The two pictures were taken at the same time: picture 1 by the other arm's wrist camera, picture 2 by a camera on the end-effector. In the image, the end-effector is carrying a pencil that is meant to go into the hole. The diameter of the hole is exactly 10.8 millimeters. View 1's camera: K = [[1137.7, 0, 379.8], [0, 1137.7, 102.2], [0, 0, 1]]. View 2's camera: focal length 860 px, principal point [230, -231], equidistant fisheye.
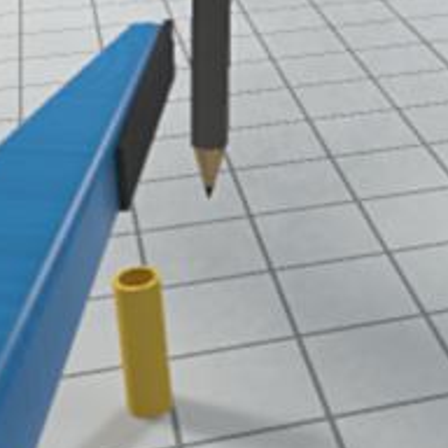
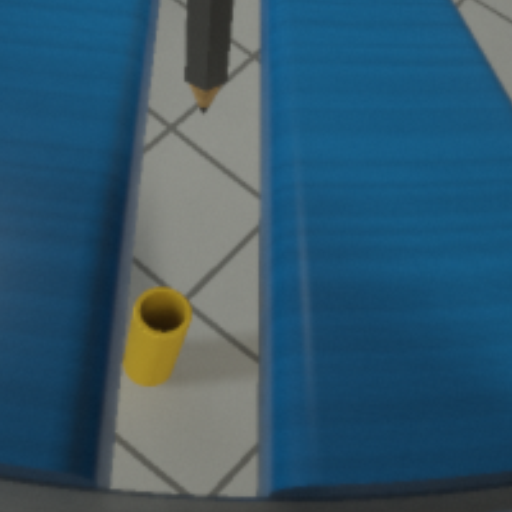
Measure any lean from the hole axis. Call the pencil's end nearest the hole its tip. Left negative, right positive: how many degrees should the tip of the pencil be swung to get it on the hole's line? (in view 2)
-6°
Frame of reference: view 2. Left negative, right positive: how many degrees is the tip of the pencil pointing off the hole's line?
6°
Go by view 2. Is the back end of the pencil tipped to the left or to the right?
left
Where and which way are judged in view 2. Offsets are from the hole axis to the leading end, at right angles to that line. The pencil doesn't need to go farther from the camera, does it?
No, it doesn't.
